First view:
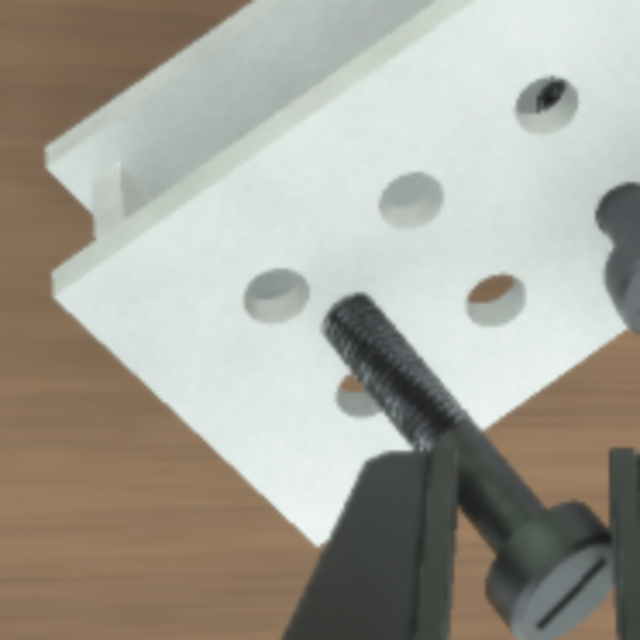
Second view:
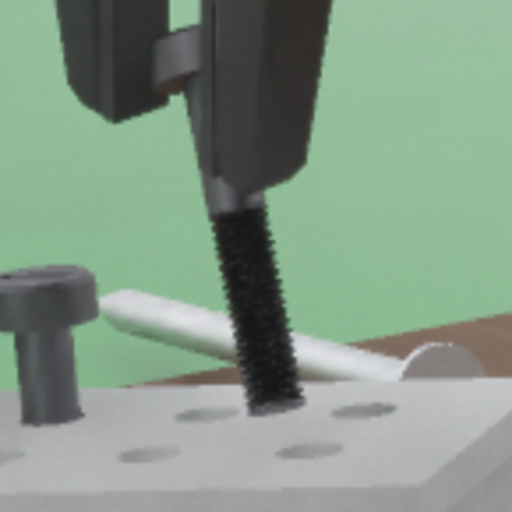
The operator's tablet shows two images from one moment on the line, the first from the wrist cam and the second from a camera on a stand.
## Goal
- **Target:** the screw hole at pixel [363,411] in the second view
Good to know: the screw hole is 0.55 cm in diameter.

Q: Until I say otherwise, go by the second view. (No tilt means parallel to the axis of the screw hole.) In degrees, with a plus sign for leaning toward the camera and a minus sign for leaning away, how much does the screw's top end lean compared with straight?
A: -19.8°
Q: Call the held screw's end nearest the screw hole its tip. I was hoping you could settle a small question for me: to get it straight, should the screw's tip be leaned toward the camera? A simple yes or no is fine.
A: No
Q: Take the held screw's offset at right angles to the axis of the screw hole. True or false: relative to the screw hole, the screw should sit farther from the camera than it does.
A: True
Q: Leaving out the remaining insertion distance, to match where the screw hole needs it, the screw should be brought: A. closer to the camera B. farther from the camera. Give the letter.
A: B
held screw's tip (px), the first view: (346, 315)
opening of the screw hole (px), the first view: (367, 392)
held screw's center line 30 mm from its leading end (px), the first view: (562, 582)
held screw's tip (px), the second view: (277, 410)
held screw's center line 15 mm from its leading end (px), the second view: (240, 226)
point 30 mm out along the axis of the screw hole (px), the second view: (328, 45)
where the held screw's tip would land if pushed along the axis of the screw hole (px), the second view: (280, 440)
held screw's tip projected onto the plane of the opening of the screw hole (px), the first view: (341, 297)
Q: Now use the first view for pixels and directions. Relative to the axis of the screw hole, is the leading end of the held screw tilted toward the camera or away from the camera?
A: toward
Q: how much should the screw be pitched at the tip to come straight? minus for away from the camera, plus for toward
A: -11.6°
